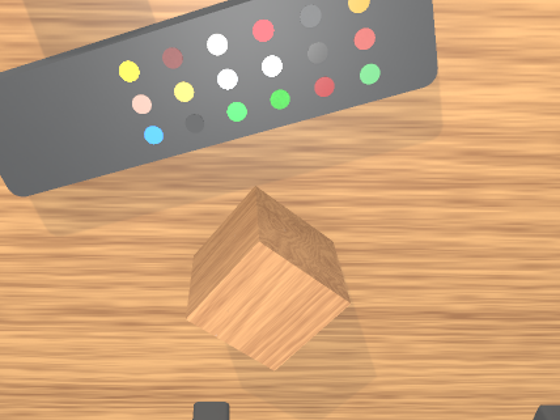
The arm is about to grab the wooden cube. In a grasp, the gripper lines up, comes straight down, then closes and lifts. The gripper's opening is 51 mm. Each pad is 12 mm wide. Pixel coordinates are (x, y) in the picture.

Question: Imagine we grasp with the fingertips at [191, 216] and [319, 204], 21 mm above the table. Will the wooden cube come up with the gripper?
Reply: No
